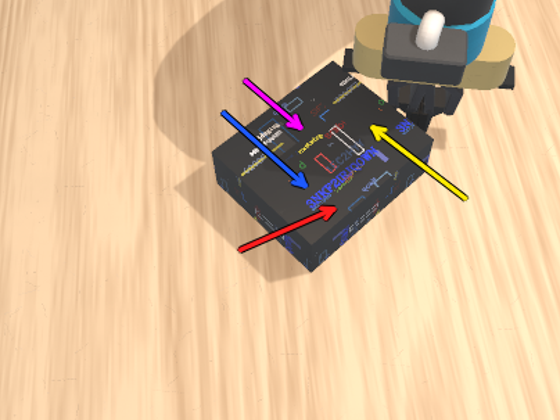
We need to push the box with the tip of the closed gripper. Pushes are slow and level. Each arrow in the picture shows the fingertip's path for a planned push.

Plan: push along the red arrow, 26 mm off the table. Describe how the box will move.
It slides, and turns counterclockwise by about 25° (seen from above).
